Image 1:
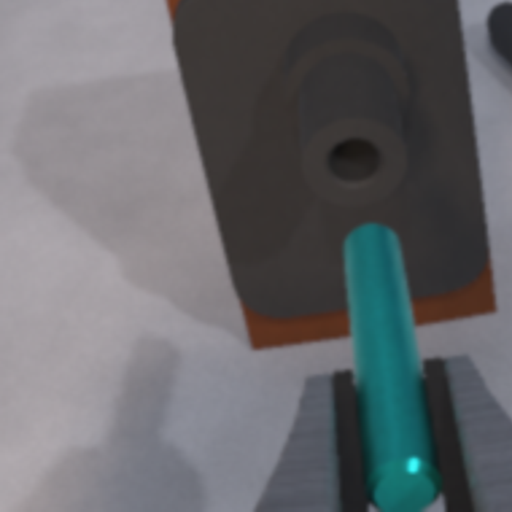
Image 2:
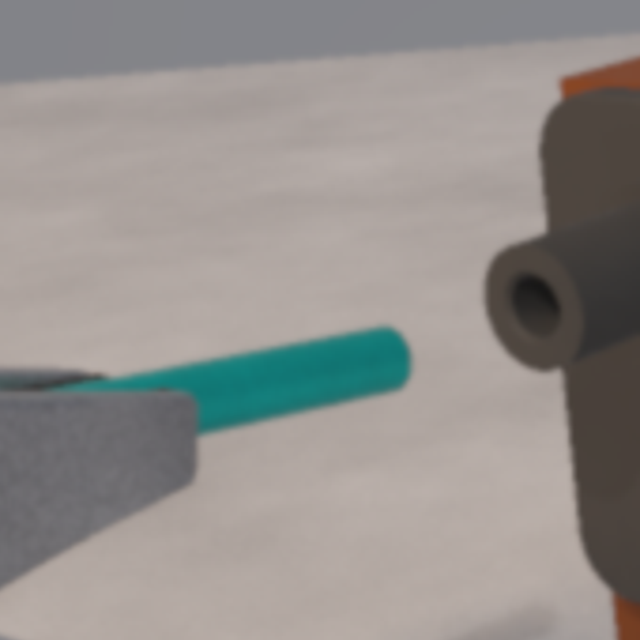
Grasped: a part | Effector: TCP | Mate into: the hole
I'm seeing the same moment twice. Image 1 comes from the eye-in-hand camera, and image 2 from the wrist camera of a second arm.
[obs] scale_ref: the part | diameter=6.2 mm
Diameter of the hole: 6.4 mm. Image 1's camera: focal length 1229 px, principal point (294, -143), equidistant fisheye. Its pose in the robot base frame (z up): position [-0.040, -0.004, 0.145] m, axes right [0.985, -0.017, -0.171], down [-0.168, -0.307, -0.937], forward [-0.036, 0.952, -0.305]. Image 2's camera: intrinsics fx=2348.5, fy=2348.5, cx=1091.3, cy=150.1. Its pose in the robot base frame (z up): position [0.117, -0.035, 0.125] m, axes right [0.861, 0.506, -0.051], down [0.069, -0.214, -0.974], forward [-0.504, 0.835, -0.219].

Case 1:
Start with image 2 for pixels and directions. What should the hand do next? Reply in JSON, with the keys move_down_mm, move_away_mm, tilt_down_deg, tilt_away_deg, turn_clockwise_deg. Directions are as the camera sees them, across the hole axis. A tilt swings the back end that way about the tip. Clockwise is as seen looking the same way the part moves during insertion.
{"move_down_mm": 0.3, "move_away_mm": 1.0, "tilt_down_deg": 7, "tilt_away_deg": 3, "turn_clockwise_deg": 0}
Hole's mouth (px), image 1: (354, 163)
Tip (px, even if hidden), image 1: (371, 245)
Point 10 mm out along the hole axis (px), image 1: (359, 208)
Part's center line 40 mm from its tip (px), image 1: (401, 471)
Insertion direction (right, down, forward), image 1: [-0.02, -0.31, 0.95]
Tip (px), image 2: (393, 357)
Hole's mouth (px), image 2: (532, 308)
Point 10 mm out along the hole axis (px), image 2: (457, 337)
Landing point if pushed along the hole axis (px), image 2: (538, 302)
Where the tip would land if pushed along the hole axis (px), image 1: (360, 157)
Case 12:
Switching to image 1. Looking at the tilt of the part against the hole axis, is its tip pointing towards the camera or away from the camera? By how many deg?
Away, 7.8 degrees
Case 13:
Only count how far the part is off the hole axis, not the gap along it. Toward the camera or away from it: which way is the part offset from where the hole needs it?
Toward
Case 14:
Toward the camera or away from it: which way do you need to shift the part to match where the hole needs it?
Away
